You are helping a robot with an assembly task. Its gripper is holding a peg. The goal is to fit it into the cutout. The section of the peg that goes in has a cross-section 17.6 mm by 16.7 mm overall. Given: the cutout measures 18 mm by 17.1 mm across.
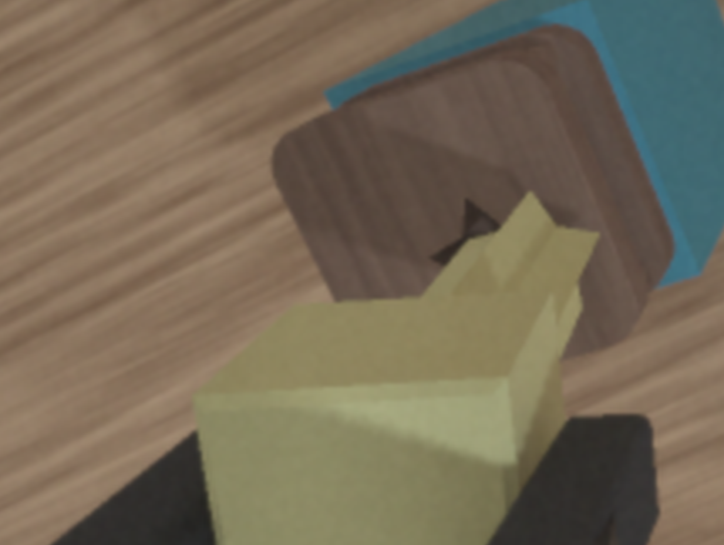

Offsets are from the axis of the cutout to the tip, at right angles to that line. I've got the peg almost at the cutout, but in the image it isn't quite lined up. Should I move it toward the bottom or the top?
bottom

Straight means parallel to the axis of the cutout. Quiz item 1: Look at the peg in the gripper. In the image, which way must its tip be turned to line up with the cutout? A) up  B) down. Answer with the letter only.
A

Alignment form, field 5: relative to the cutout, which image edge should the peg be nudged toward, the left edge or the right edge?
Left edge

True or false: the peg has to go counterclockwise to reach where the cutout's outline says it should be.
True.

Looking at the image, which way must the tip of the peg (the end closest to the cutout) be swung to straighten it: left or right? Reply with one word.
right
